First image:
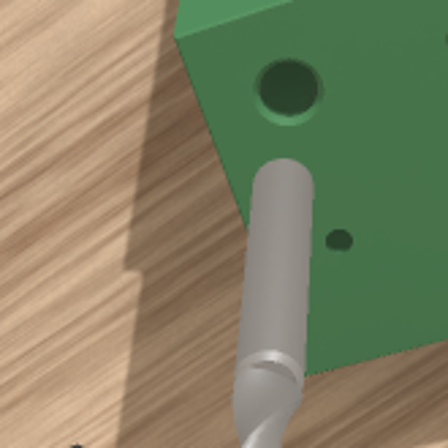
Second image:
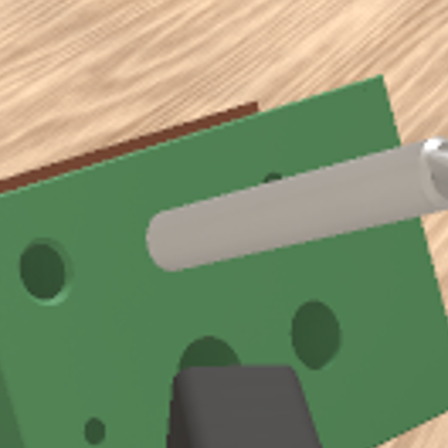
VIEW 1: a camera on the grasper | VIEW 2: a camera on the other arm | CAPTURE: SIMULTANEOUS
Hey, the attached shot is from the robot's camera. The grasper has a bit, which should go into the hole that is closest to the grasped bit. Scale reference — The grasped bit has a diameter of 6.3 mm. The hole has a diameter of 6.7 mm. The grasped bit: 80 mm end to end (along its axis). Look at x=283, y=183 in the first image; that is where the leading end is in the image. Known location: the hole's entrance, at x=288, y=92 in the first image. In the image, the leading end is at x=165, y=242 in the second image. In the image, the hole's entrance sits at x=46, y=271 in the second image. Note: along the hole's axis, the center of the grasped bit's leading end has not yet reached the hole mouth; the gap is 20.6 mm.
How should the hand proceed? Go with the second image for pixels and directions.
It's lined up and straight, so guide it straight in.
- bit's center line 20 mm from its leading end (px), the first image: x=275, y=287
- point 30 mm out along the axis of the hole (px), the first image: x=278, y=229
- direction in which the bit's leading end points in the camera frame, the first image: [0.08, -0.69, 0.72]
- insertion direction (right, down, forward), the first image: [0.08, -0.69, 0.72]
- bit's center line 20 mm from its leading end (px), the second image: x=307, y=206
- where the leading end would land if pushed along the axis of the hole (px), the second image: x=47, y=271
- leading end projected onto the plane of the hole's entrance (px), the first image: x=289, y=92
